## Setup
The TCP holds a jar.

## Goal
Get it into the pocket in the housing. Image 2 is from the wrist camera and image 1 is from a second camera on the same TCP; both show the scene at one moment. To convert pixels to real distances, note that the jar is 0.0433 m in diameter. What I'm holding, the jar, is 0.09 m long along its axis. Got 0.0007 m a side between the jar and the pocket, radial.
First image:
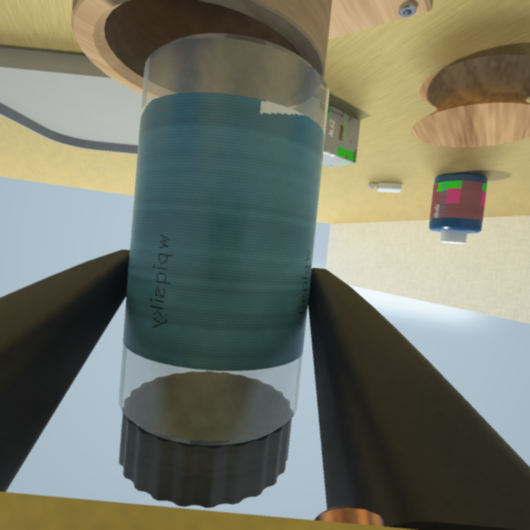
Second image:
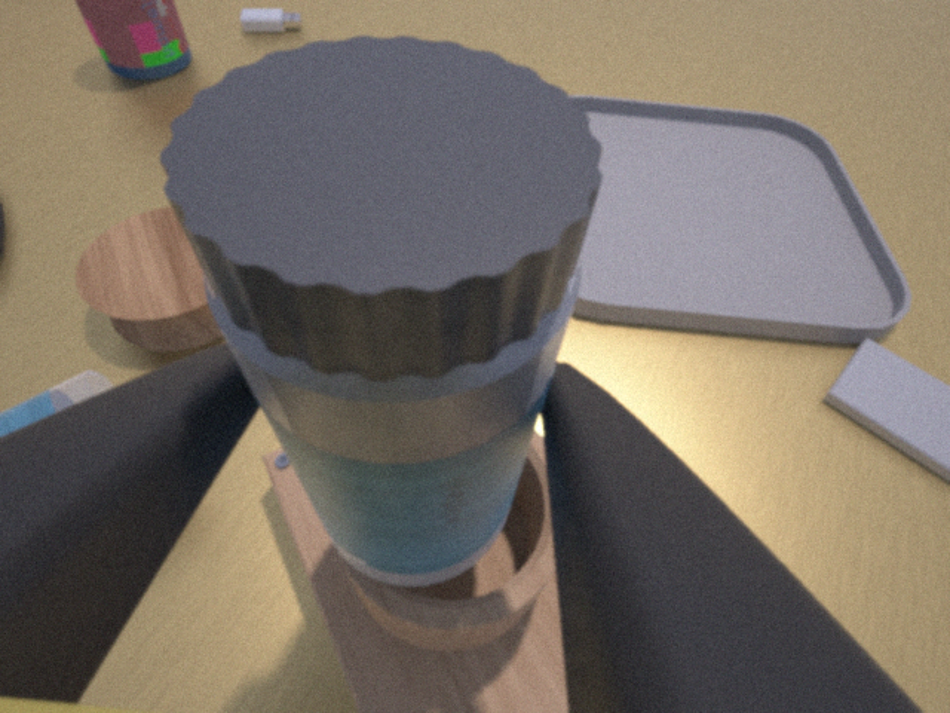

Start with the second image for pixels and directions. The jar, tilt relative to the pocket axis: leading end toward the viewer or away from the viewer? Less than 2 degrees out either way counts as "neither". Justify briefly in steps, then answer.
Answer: Leading end at (417, 489)
50 mm back along its center line: (408, 369)
If it were straight, that would be at (408, 369)
The difference has a component of 0.0 px toward the viewer
At about 5.26 px/mm, that's 0.0 / 5.26 = 0.0 mm
Its back end leans asin(0.0 / 50) = 0° that way
Final answer: neither
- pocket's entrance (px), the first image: (205, 70)
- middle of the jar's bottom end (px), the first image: (239, 84)
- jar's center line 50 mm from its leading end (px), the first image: (220, 289)
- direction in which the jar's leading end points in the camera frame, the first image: [0.10, -0.99, -0.05]
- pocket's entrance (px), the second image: (452, 497)
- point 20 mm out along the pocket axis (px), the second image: (455, 461)
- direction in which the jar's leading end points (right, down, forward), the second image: [-0.06, 0.58, 0.81]
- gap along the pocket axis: 2.3 mm
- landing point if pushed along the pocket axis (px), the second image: (417, 493)
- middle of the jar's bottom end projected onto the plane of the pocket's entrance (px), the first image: (240, 74)

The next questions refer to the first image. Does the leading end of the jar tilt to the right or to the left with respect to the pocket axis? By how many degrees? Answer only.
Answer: 0 degrees
